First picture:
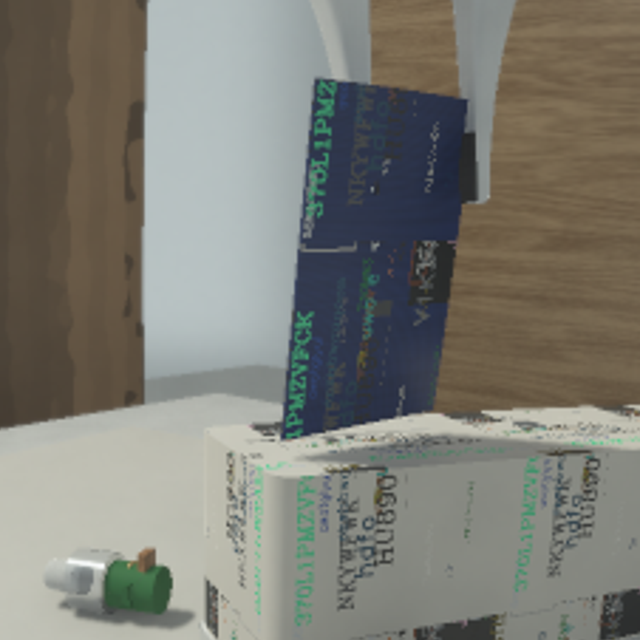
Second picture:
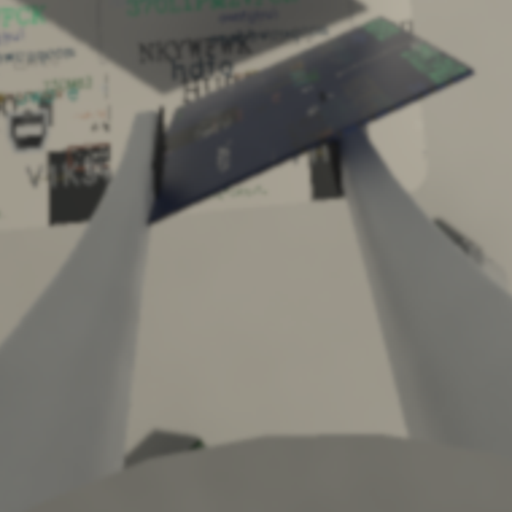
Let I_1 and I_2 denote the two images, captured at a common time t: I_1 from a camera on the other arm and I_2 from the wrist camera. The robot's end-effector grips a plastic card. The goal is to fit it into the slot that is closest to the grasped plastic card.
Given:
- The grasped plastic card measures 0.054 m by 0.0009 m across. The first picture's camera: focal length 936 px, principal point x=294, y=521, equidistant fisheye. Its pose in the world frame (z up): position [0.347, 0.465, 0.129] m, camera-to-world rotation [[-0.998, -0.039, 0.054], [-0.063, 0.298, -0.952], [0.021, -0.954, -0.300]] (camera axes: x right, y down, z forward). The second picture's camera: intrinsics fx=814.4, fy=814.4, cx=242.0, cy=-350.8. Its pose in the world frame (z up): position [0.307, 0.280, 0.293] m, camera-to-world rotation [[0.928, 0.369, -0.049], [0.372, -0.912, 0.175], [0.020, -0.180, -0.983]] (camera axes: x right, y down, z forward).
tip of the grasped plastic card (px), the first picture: x=362, y=424
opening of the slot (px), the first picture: x=343, y=435
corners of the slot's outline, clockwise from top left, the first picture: x=252, y=440, x=424, y=429, x=426, y=430, x=253, y=441
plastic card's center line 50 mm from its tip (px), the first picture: x=385, y=233
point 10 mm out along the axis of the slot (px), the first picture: x=344, y=399
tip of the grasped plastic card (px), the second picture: x=280, y=62
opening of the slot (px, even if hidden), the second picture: x=281, y=108
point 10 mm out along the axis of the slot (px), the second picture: x=284, y=124
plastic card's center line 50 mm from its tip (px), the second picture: x=292, y=101
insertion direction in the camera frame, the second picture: [-0.02, 0.18, 0.98]
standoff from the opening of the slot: 5.4 mm
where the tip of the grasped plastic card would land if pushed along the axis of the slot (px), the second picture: x=279, y=55
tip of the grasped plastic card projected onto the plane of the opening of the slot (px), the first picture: x=361, y=444

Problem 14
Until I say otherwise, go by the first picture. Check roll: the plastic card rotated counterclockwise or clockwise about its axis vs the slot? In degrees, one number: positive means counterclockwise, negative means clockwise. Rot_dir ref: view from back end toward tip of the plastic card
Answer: +18

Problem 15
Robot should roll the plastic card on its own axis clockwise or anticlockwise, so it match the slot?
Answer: clockwise

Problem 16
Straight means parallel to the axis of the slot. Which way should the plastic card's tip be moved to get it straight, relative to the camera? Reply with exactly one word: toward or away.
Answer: toward

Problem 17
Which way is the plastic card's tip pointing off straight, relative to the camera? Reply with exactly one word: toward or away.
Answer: away

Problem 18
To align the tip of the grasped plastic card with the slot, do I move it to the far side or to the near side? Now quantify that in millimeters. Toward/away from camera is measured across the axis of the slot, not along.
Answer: far side, 11.1 mm

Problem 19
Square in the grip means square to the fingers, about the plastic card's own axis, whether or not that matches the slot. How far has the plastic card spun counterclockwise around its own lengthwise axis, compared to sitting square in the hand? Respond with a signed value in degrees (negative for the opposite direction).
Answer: +17
